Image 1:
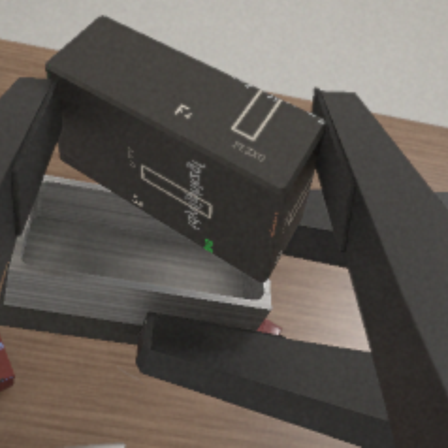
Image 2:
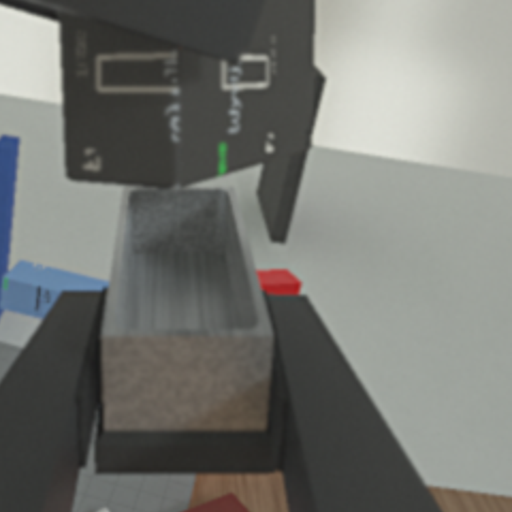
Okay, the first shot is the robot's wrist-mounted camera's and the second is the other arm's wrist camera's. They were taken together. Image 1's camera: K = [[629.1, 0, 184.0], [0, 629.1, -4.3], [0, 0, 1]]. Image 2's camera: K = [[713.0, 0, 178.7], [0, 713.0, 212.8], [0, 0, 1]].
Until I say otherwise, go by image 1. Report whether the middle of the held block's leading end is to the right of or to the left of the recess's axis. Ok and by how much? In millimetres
1.6 mm right

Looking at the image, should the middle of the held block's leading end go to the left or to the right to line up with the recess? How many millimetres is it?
1.6 mm left

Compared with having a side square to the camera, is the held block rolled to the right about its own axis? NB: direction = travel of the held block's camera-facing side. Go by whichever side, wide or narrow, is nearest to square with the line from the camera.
No

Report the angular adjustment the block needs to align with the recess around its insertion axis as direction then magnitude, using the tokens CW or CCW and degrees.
CCW 31

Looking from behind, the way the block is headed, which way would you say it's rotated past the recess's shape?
Clockwise.

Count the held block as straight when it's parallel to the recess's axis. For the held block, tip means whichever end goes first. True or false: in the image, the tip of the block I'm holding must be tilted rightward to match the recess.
False

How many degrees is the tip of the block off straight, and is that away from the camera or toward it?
5°, away from the camera

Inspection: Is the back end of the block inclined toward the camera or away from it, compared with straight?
The back end is inclined 5° toward the camera.

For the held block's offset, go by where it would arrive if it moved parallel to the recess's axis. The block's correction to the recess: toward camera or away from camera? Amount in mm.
Toward camera, 4.2 mm.

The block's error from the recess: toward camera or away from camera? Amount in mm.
Away from camera, 4.2 mm.

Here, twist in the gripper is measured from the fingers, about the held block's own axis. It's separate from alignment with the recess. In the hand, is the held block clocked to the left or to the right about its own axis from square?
Left

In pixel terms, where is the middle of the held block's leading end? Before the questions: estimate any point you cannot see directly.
[177, 186]

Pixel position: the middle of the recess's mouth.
[148, 238]

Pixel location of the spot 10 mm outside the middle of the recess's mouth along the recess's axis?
[157, 213]

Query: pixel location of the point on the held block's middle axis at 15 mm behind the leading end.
[178, 141]

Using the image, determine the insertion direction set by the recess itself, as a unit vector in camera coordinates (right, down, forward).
[-0.24, 0.76, 0.61]

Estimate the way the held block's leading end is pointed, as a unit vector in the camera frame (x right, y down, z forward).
[-0.03, 0.77, 0.64]

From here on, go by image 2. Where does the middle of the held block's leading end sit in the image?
[207, 163]

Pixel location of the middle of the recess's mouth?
[182, 245]

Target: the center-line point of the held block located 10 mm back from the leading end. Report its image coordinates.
[206, 98]

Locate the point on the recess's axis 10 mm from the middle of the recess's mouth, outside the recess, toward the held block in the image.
[183, 190]

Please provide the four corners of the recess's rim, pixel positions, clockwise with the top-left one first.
[129, 188], [228, 188], [261, 330], [113, 330]

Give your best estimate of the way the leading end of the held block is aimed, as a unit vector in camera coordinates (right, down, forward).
[0.01, 0.98, 0.19]

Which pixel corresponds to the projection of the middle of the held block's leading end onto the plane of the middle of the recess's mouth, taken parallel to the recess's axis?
[204, 252]

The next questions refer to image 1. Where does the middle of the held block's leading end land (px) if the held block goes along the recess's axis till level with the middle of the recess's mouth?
[161, 225]

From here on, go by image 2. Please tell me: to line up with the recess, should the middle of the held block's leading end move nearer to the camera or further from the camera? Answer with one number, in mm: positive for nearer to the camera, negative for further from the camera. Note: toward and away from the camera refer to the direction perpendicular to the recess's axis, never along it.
-2.5
